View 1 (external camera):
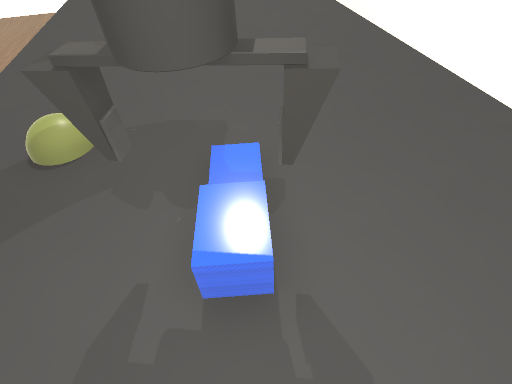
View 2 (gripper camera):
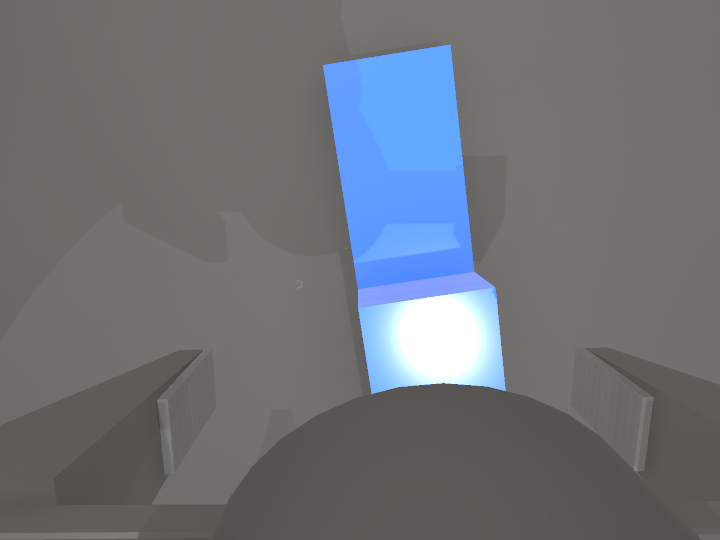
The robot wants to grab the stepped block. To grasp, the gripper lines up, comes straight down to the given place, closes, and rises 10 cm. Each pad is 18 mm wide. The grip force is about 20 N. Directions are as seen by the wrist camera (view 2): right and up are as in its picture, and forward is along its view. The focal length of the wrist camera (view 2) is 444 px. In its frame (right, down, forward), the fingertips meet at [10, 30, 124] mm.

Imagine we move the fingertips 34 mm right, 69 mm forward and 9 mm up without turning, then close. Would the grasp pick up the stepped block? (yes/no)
yes
